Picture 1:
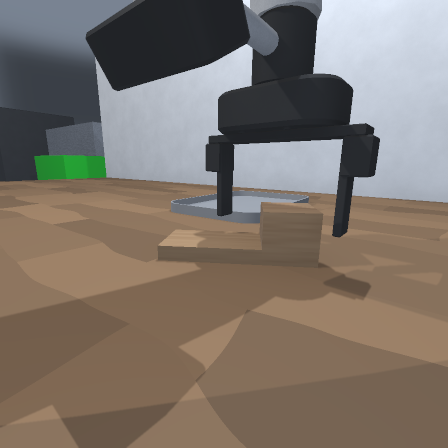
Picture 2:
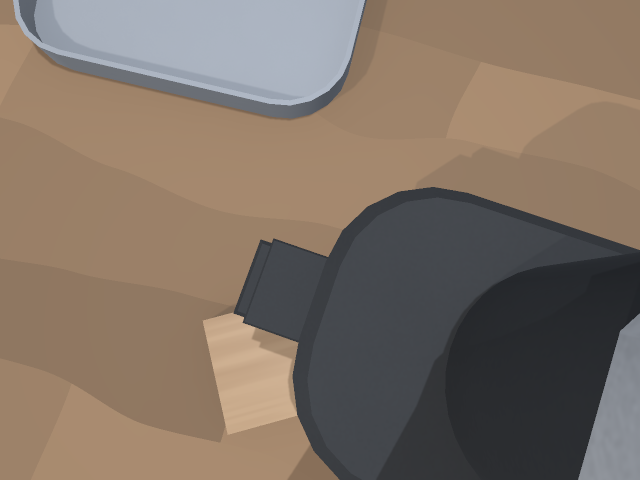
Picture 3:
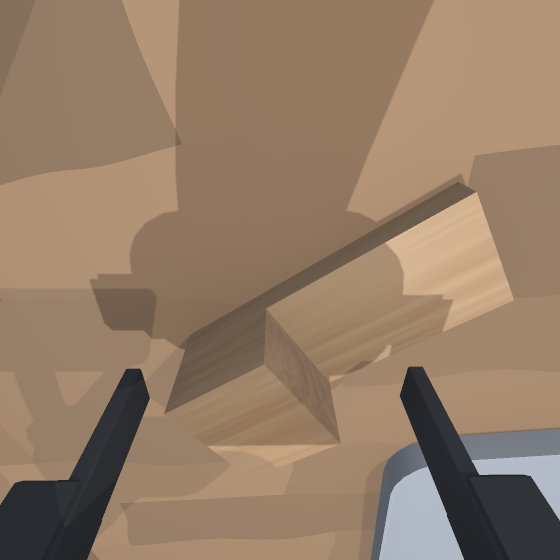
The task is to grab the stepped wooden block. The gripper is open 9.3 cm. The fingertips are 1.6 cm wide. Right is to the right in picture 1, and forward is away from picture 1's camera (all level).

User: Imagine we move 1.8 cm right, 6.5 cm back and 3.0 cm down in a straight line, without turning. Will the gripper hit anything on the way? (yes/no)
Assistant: yes
